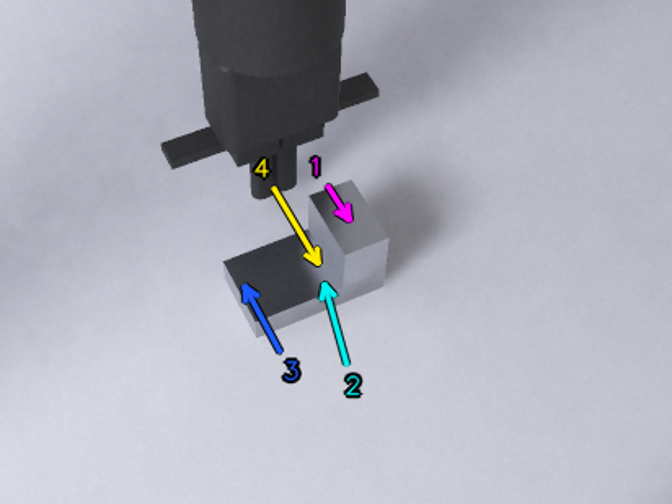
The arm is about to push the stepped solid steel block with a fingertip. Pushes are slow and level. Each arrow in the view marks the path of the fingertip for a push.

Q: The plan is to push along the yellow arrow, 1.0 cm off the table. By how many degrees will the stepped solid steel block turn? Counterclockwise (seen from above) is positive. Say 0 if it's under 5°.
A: 0
